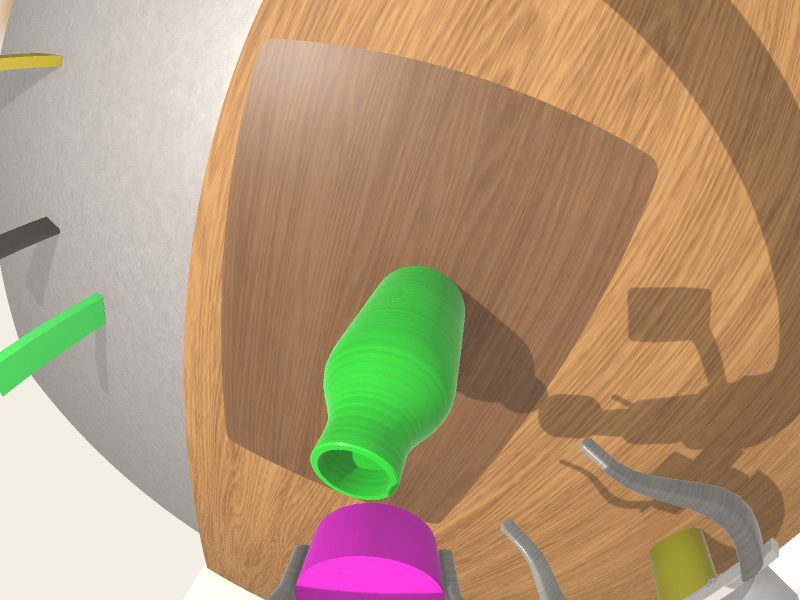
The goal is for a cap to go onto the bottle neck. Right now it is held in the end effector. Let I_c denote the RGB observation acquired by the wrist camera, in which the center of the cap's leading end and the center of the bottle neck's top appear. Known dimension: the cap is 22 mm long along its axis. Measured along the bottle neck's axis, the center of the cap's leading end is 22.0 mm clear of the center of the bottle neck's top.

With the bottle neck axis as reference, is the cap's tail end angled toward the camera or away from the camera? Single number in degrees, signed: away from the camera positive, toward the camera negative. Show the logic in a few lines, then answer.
If it were straight, the cap would be seen about 68° from end-on
It's seen about 42° from end-on
Its tail end leans 68 - 42 = 26° toward the camera, so its leading end points away from the camera
=> -26
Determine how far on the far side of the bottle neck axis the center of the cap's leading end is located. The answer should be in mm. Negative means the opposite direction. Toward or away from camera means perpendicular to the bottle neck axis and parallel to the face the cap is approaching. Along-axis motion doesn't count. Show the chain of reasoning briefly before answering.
Leading end at (374, 549), bottle neck at (352, 475)
Gap along the axis ≈ 22.0 mm
Pushed straight on, it lands at (392, 490)
Its miss has a component of 2.4 px away from the camera
Scale that way ≈ 1.65 px/mm
Offset = 2.4 / 1.65 = 1.5 mm
=> 1.5
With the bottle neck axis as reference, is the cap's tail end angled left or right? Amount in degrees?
right, 5 deg
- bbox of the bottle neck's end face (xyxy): [311, 445, 396, 499]
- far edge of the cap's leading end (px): (361, 586)
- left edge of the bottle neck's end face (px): (311, 459)
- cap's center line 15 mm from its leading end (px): (370, 586)
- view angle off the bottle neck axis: 57 deg
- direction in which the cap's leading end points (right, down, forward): [0.00, 0.00, 1.00]
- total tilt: 27 deg
